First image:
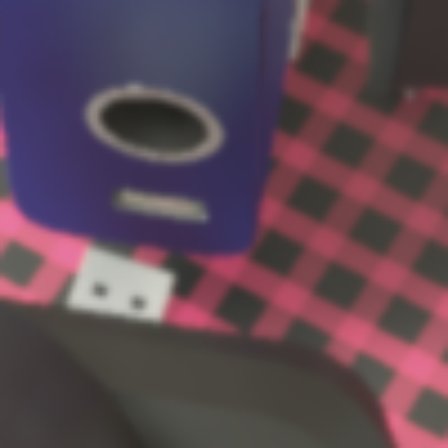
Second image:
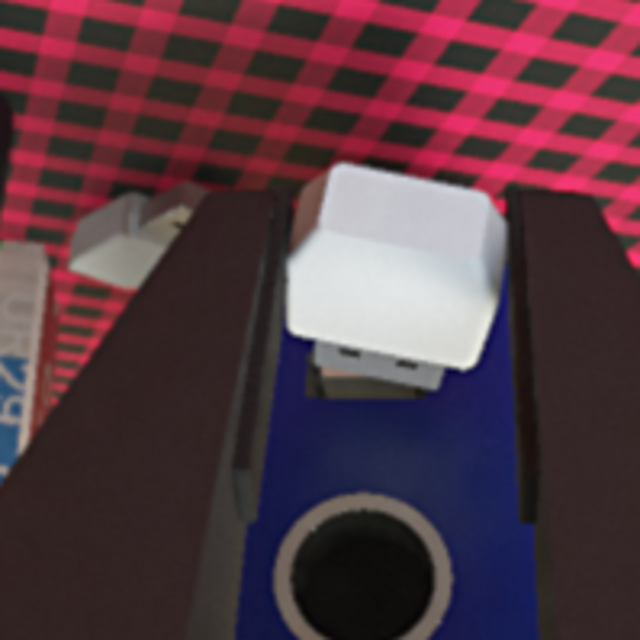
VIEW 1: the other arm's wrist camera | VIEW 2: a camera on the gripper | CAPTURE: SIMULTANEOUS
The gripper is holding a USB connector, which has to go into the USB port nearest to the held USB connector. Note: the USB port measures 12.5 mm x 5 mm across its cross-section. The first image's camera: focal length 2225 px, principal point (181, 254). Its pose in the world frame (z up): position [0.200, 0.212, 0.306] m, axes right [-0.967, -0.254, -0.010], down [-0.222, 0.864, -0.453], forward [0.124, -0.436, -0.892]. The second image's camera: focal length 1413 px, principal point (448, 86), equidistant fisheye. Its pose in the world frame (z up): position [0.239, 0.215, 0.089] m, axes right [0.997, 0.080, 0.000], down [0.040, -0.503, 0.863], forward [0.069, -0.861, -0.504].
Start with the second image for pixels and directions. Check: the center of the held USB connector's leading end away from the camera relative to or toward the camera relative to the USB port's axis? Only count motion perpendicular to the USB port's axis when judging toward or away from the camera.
toward
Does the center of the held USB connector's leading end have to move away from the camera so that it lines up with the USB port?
yes
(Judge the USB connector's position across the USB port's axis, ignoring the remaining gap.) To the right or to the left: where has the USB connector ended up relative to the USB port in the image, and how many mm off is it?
To the right, 1.5 mm
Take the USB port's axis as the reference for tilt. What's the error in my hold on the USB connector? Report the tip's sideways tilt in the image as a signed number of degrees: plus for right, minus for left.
-6°
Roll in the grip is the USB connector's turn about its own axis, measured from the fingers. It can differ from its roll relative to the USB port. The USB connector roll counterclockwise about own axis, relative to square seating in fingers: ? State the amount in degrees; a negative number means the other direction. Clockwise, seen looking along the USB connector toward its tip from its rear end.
-10
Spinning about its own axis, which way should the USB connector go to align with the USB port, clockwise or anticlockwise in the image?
It should go anticlockwise.
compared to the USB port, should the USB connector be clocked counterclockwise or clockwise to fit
counterclockwise
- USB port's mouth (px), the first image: (157, 204)
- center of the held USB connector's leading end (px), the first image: (129, 266)
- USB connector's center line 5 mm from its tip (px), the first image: (118, 299)
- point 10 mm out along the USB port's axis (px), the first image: (143, 270)
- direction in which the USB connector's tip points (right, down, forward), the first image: [0.27, -0.86, 0.44]
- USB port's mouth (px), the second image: (366, 375)
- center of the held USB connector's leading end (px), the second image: (379, 356)
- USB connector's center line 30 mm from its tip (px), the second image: (402, 228)
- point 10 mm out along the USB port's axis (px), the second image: (361, 342)
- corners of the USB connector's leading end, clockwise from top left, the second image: (322, 321), (445, 347), (437, 390), (312, 365)
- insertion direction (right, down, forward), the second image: [0.00, 0.50, 0.86]
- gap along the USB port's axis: 10.6 mm
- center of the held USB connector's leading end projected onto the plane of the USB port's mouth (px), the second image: (384, 390)
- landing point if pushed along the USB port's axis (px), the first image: (144, 197)
